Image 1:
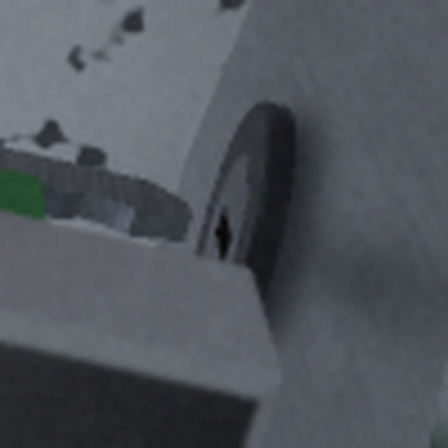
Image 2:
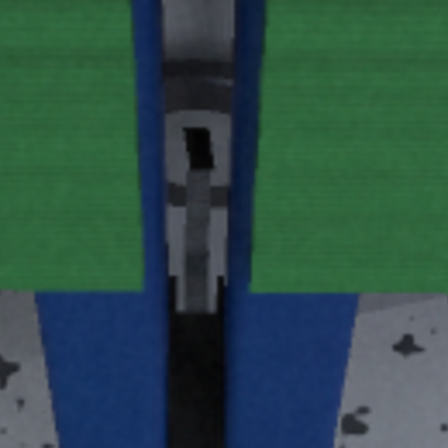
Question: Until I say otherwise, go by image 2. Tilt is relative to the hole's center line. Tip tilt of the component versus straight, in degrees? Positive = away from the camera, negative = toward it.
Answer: +5.3°
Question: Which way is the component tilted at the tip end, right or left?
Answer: Left
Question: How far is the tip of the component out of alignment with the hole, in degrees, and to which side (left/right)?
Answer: 2.0 degrees, left
